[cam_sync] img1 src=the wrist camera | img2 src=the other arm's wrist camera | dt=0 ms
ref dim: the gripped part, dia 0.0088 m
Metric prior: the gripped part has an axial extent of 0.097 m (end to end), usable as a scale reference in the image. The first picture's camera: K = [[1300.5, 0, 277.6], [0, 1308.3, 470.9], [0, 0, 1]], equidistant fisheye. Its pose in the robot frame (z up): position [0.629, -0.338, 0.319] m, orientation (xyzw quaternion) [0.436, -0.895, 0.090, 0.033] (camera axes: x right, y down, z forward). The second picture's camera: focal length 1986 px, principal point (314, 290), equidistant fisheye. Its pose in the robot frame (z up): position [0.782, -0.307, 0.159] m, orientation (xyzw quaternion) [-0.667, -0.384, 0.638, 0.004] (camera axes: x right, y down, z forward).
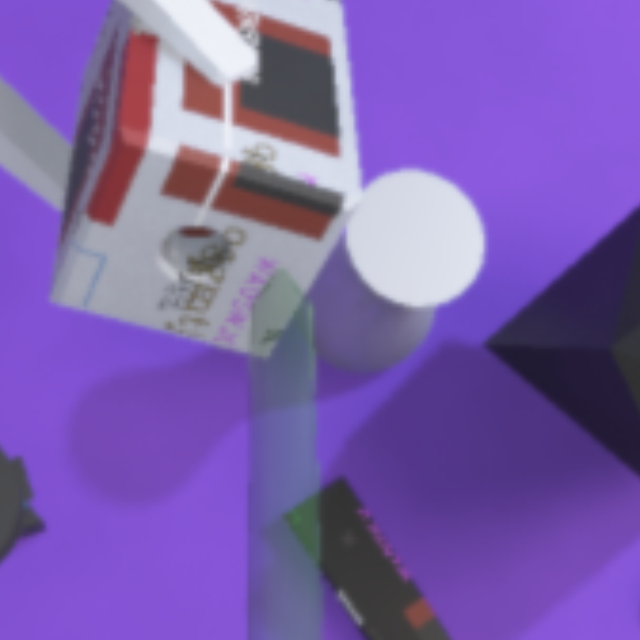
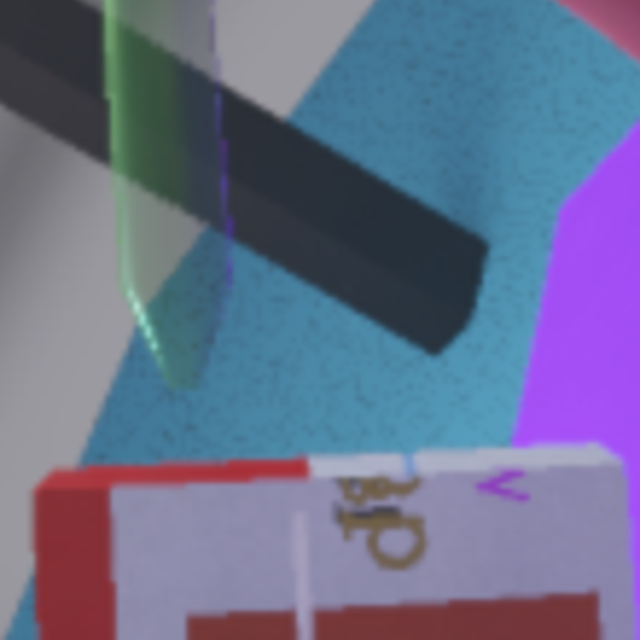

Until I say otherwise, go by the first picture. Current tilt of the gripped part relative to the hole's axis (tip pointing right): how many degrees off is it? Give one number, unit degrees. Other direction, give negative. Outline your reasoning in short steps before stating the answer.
Tip at (281, 274)
50 mm back along its center line: (283, 549)
If it were straight, that would be at (289, 557)
The difference has a component of 6.4 px left
At about 8.14 px/mm, that's 6.4 / 8.14 = 0.8 mm
Its rear end leans asin(0.8 / 50) = 1° that way, so its tip points right
=> 1

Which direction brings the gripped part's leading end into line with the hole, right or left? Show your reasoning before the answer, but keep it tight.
Tip at (281, 274), hole at (195, 255)
Gap along the axis ≈ 8.4 mm
Pushed straight in, it lands at (279, 236)
Its miss has a component of 84.5 px right
Scale that way ≈ 6.52 px/mm
Offset = 84.5 / 6.52 = 13.0 mm
=> Left

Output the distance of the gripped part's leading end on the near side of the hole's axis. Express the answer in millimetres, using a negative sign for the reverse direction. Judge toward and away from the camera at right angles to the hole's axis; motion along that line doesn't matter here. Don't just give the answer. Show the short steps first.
The first picture: tip at (281, 274), hole at (195, 255)
The second picture: tip at (184, 389), hole at (306, 480)
Let g be the gap along the axis, d the offset away from the first picture's camera, and s the offset to the right in the first picture
s ≈ 13.0 mm
In the first picture it looks 2.4 mm out along the axis: 0.68 g + 0.73 d - 0.03 s = 2.4
In the second picture it looks 7.5 mm out along the axis: 1.0 g - 0.04 d - 0.08 s = 7.5
Solving: g = 8.4 mm, d = -4.0 mm
=> 4.0
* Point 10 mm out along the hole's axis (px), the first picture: (193, 300)
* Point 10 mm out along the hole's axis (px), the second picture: (298, 343)
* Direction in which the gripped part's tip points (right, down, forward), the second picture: [0.08, 0.99, -0.15]
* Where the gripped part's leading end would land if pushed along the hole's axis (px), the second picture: (188, 497)

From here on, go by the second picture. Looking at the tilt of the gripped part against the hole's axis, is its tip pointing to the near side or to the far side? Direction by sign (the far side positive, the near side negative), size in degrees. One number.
2

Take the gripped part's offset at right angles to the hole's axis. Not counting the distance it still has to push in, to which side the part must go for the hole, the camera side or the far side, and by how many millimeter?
To the camera side, 10.3 mm.
